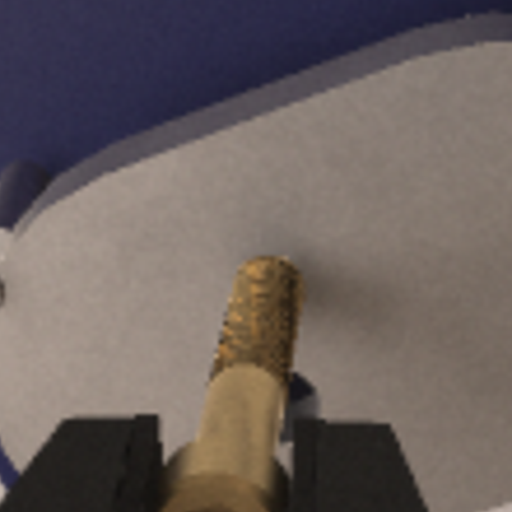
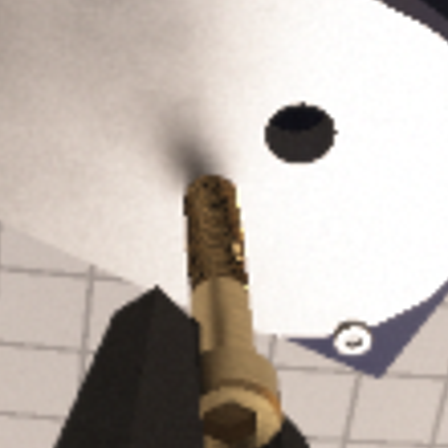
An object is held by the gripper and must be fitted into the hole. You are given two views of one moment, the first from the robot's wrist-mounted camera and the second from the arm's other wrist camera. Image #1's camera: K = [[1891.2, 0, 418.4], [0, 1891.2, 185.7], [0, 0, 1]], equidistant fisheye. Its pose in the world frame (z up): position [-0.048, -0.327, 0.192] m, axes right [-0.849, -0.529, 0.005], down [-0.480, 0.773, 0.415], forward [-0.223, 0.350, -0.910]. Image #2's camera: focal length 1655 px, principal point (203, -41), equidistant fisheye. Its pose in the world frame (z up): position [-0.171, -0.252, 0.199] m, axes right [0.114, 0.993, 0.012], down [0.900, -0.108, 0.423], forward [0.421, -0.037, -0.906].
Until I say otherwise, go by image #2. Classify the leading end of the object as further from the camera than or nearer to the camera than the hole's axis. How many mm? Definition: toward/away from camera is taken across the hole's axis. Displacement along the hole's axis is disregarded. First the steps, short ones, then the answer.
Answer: Image #2: tip at (211, 197), hole at (300, 134)
Image #1: tip at (270, 285), hole at (277, 406)
Let g be the gap along the axis, d the offset away from image #2's camera, and s the offset to the right in image #2
s ≈ -9.7 mm
In image #2 it looks 5.4 mm out along the axis: 0.52 g + 0.85 d + 0.05 s = 5.4
In image #1 it looks -9.8 mm out along the axis: 0.52 g - 0.38 d + 0.77 s = -9.8
Solving: g = 0.4 mm, d = 6.7 mm
Answer: further, 6.7 mm
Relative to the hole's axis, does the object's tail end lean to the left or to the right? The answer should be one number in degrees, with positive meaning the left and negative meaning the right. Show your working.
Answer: Tip at (211, 197)
30 mm back along its center line: (226, 385)
If it were straight, that would be at (216, 380)
The difference has a component of 9.5 px to the right
At about 11.22 px/mm, that's 9.5 / 11.22 = 0.8 mm
Its tail end leans asin(0.8 / 30) = 2° that way, so its tip points to the left
Answer: -2
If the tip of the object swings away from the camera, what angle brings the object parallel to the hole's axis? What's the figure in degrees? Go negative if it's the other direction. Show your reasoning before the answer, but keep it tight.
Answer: If it were straight, the object would be seen about 33° from end-on
It's seen about 35° from end-on
Its tail end leans 35 - 33 = 2° further from the camera, so its tip points nearer to the camera
Answer: 2
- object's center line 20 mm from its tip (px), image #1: (242, 414)
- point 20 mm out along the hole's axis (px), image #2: (314, 246)
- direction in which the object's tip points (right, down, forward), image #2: [-0.04, -0.44, 0.90]
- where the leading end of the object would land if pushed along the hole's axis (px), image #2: (211, 195)
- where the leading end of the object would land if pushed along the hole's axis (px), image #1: (270, 283)
